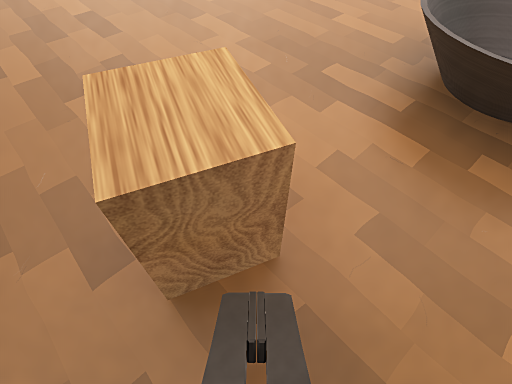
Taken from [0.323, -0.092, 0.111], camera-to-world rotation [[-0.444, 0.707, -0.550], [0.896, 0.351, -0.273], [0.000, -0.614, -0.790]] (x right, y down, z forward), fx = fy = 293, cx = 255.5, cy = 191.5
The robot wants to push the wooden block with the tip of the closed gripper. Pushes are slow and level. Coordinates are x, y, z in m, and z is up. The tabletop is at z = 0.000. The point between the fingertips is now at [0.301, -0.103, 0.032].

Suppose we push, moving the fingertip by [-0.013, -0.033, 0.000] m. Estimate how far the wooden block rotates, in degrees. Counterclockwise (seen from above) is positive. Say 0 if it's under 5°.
-19
